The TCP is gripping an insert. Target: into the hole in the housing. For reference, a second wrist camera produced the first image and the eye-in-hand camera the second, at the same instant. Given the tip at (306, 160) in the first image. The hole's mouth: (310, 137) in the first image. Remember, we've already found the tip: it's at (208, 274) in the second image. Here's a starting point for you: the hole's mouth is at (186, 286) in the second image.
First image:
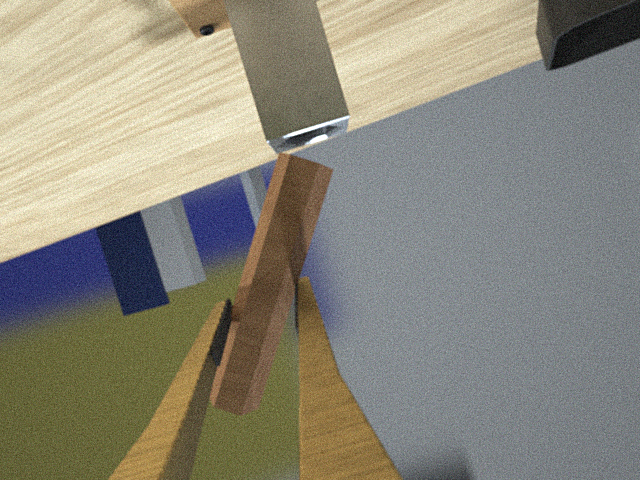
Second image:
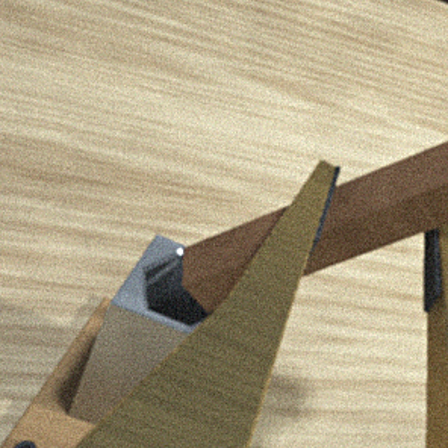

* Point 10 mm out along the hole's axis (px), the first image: (319, 168)
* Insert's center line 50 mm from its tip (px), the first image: (260, 309)
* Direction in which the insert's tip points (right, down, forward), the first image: [0.30, -0.95, -0.10]
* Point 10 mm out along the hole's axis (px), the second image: (198, 260)
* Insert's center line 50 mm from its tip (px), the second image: (394, 201)
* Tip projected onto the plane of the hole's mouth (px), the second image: (200, 290)
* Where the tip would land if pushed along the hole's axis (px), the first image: (300, 140)
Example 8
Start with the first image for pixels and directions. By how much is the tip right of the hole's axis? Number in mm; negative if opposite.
-3
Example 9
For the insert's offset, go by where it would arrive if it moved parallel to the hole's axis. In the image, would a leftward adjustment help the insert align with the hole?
No
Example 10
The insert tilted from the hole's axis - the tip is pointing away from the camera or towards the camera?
Towards
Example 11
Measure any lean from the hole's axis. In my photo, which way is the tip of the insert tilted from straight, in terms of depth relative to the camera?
Toward the camera
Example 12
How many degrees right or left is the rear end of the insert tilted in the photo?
34° left.
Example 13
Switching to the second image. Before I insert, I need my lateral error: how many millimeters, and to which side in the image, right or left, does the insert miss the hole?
3 mm, right
